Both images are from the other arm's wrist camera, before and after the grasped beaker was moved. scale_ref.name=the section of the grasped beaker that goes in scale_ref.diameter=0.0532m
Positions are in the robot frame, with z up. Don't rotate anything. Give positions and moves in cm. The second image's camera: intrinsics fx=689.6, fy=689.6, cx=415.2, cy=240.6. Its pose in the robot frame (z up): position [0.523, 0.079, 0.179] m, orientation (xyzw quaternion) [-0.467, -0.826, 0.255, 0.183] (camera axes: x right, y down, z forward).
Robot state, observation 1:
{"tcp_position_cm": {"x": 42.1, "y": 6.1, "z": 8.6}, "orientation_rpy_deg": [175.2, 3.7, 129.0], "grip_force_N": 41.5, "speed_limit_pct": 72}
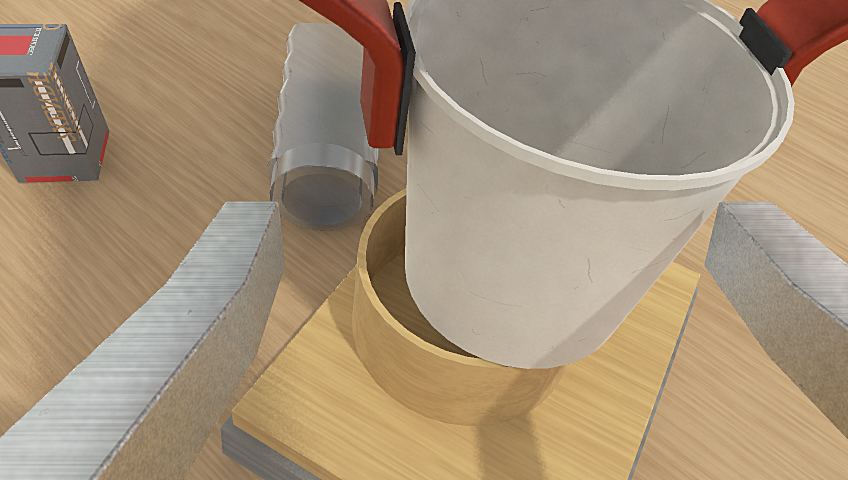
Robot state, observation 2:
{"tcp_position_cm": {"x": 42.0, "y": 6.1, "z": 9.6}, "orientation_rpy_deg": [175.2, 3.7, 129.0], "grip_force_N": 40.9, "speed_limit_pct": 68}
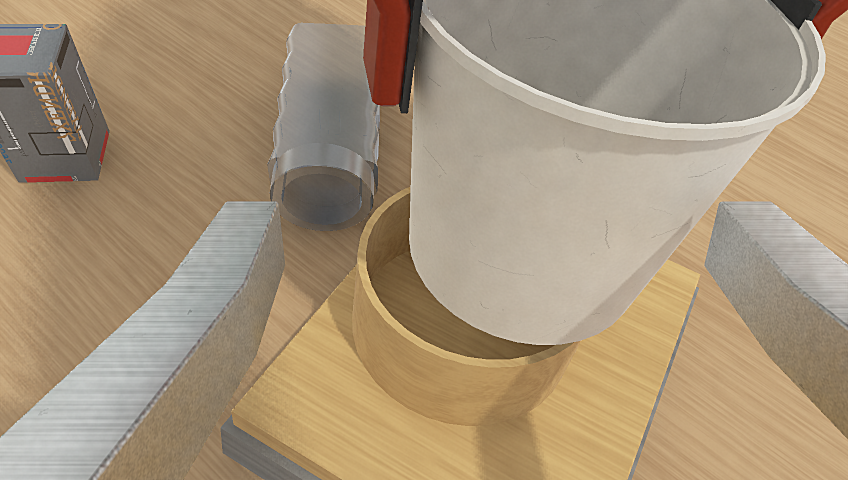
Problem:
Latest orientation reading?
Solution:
[175.2, 3.7, 129.0]

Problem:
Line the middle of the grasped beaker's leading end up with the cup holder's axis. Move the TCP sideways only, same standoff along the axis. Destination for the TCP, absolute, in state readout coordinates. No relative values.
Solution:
{"x": 42.1, "y": 5.2, "z": 9.6}

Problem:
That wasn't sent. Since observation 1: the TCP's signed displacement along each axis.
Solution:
{"x": -0.1, "y": 0.0, "z": 1.0}
